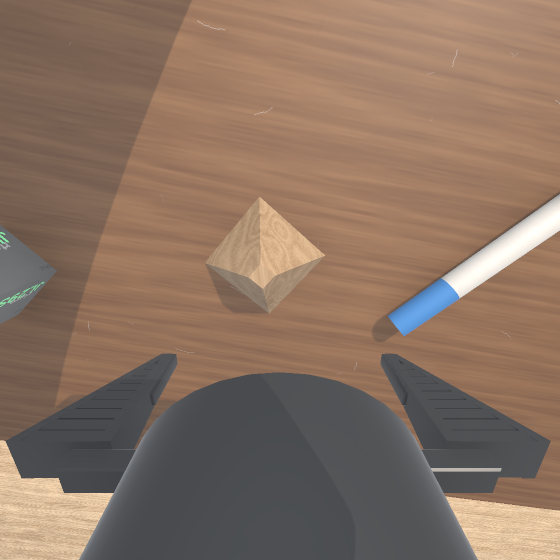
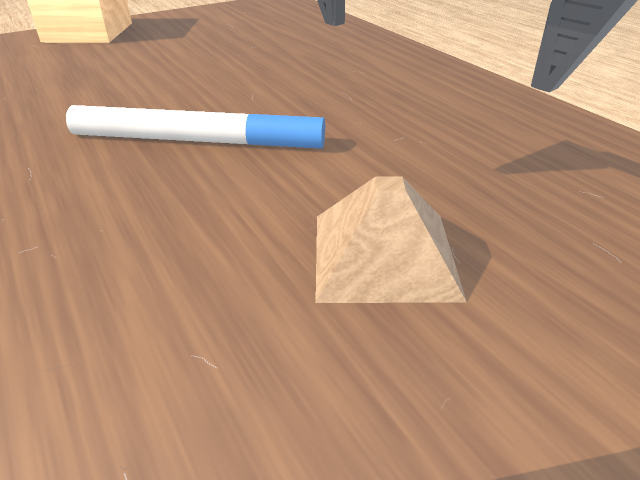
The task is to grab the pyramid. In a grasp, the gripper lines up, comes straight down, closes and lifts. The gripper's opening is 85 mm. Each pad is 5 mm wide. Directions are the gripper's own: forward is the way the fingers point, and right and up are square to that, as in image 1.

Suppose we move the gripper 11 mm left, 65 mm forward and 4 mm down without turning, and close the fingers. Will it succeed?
No.

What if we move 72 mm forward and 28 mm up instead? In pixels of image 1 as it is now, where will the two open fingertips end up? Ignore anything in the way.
[210, 250] and [347, 250]

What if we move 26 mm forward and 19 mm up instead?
[190, 293] and [367, 293]

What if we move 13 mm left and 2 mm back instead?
[142, 361] and [349, 361]
